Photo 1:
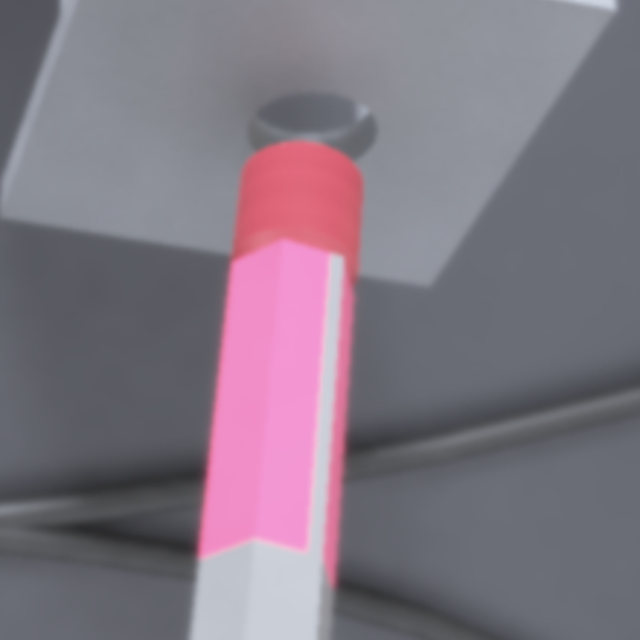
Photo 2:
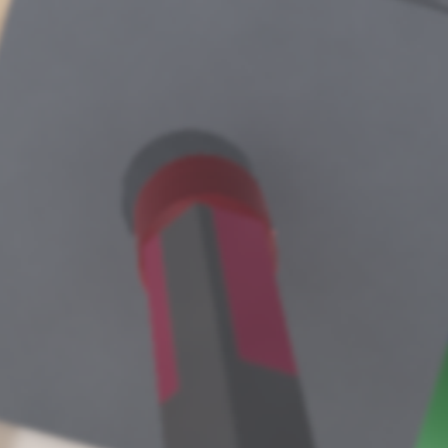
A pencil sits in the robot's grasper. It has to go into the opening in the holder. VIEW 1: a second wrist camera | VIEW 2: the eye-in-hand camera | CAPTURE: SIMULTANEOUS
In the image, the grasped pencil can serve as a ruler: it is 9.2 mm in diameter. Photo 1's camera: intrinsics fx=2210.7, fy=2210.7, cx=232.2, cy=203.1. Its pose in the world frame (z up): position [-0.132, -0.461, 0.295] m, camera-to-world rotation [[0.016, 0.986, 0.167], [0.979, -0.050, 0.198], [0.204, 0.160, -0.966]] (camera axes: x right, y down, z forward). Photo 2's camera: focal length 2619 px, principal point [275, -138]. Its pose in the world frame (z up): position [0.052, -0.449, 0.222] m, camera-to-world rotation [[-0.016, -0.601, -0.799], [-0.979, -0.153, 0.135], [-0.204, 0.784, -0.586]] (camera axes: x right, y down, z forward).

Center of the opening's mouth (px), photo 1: [312, 132]
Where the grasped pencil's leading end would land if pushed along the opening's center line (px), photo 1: [301, 132]

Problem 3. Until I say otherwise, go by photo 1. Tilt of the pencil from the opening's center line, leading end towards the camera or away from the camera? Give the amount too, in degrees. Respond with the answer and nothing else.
5.4° away

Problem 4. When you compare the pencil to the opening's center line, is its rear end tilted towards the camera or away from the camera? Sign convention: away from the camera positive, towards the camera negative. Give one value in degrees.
-5.4
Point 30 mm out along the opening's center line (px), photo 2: [174, 329]
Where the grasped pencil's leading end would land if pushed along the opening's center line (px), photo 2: [201, 198]
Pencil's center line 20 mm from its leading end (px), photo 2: [219, 326]

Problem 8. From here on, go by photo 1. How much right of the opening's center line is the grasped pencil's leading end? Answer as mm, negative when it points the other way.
-0.8

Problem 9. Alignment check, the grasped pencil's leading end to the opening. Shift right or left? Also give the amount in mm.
0.8 mm right
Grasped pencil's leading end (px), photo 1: [302, 173]
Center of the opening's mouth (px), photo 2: [190, 197]
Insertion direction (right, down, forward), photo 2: [0.00, -0.13, 0.99]
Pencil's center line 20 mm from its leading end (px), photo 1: [283, 392]
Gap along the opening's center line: 3.8 mm
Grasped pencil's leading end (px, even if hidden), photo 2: [199, 212]
